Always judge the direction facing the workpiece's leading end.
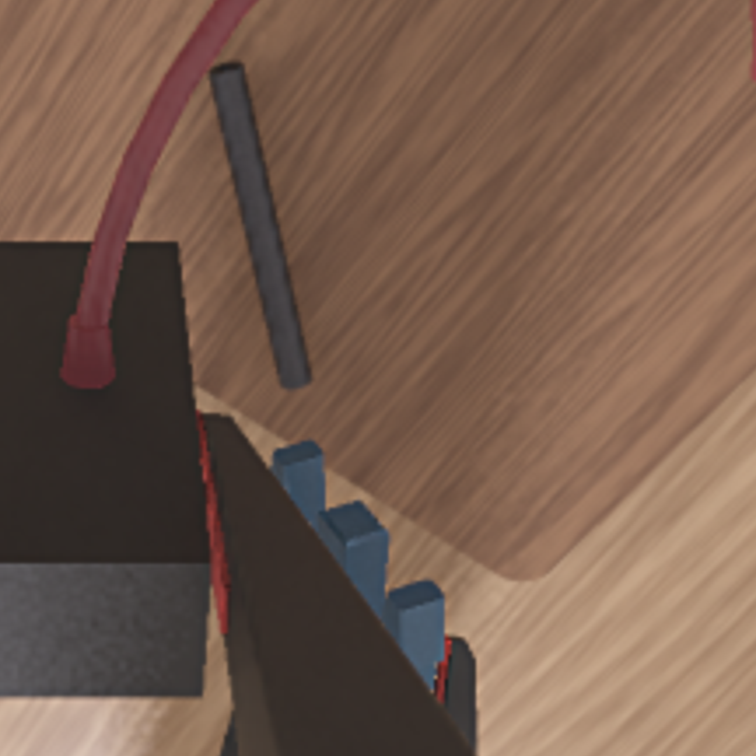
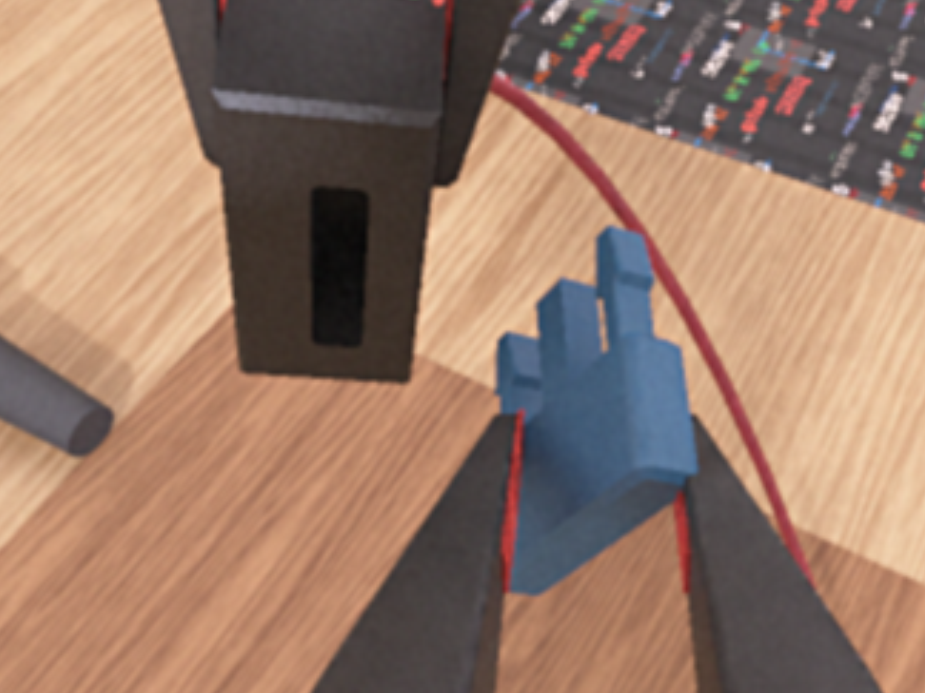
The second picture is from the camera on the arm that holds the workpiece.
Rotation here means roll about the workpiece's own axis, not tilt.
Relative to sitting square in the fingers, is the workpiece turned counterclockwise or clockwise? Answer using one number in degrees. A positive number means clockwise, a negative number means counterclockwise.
-31
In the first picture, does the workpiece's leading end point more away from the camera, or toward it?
Toward
